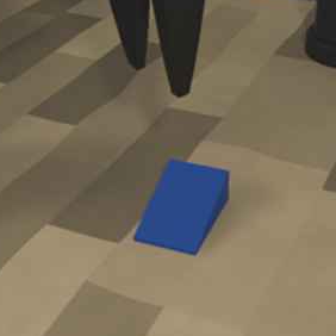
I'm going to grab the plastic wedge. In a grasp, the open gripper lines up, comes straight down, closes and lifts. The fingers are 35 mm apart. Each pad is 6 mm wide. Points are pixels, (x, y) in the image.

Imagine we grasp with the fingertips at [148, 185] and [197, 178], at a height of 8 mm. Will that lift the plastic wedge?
No.
